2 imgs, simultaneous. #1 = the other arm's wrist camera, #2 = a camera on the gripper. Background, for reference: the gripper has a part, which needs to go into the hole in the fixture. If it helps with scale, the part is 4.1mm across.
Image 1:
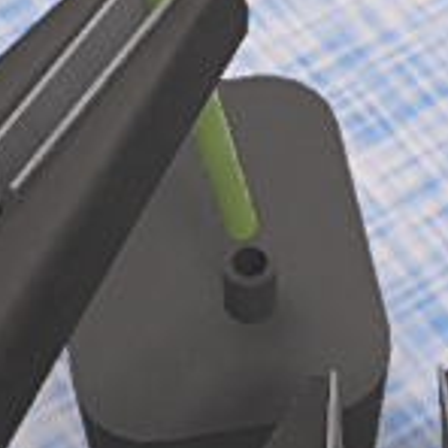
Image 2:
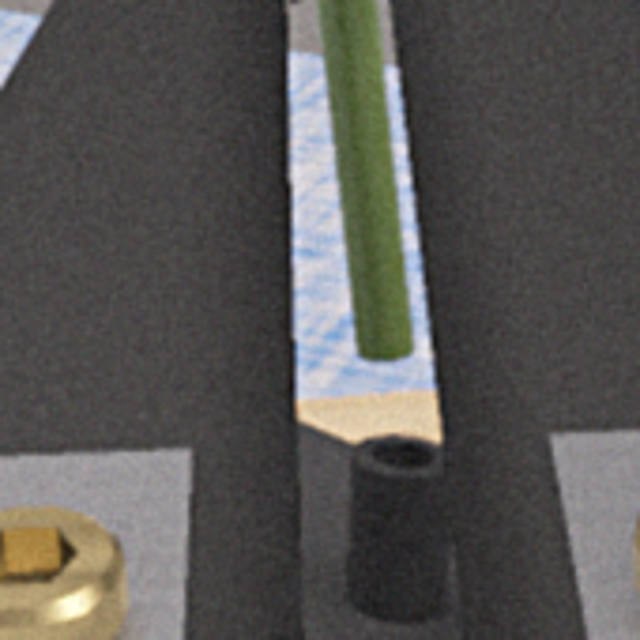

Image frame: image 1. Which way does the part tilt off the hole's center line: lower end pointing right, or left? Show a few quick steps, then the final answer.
Lower end at (240, 225)
20 mm back along its center line: (208, 129)
If it were straight, that would be at (238, 131)
The difference has a component of 29.4 px left
At about 9.11 px/mm, that's 29.4 / 9.11 = 3.2 mm
Its top leans asin(3.2 / 20) = 9° that way, so its lower end points right
Answer: right

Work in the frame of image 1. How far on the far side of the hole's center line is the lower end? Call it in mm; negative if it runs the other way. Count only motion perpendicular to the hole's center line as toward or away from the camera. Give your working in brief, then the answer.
Image 1: lower end at (240, 225), hole at (249, 261)
Image 2: lower end at (385, 349), hole at (402, 455)
Let g be the gap along the axis, d the offset away from image 1's camera, and s the offset to the right in image 1
s ≈ -1.0 mm
In image 1 it looks 4.4 mm out along the axis: 0.49 g + 0.87 d = 4.4
In image 2 it looks 6.7 mm out along the axis: 0.92 g + 0.29 d + 0.26 s = 6.7
Solving: g = 7.3 mm, d = 1.0 mm
Answer: 1.0

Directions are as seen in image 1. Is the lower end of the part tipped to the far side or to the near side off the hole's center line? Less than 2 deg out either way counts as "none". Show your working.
Lower end at (240, 225)
20 mm back along its center line: (208, 129)
If it were straight, that would be at (238, 131)
The difference has a component of 3.8 px to the far side
At about 7.54 px/mm, that's 3.8 / 7.54 = 0.5 mm
Its top leans asin(0.5 / 20) = 1° that way, so its lower end points to the near side
Answer: none

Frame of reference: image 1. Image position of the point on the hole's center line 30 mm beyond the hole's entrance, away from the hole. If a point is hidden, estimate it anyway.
(247, 124)

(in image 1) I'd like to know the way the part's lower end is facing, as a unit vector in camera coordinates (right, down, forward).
[0.17, 0.50, 0.85]

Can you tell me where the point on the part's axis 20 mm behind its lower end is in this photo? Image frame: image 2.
(354, 67)

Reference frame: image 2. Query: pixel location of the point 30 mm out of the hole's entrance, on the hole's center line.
(418, 20)

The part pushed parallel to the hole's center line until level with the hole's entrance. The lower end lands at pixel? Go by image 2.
(382, 453)

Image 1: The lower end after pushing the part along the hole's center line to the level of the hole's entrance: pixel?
(241, 255)
